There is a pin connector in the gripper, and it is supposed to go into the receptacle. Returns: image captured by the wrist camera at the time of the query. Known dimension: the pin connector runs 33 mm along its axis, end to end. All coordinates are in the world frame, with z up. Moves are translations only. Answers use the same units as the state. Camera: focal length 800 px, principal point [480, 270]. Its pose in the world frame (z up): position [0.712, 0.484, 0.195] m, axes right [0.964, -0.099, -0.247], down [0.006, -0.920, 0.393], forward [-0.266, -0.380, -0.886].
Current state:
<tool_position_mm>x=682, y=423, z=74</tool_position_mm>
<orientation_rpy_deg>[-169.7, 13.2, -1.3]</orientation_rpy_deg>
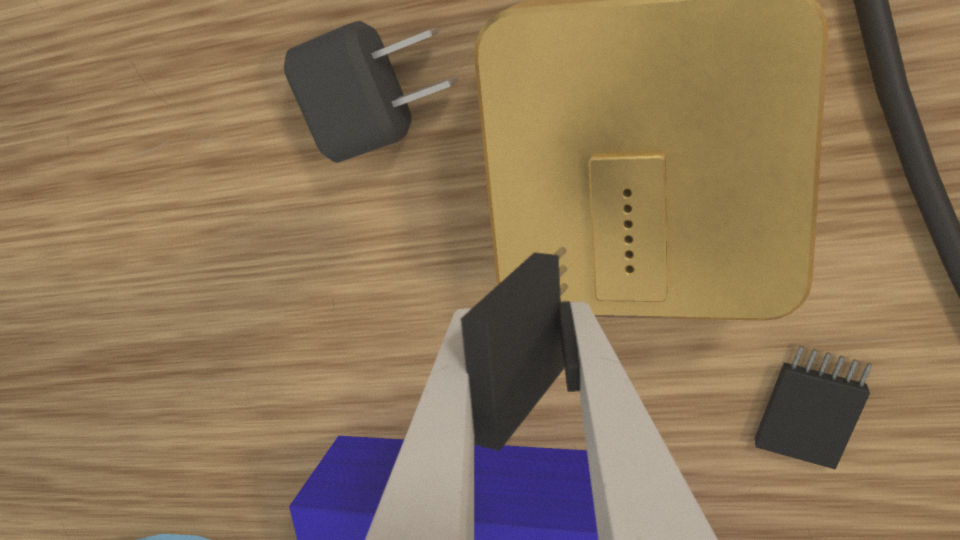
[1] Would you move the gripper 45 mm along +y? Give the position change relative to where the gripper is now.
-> x=0, y=45, z=0
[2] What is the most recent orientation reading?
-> [-169.7, 13.2, -1.3]
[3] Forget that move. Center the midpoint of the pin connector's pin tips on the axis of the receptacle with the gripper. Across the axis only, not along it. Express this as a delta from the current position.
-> x=9, y=0, z=0
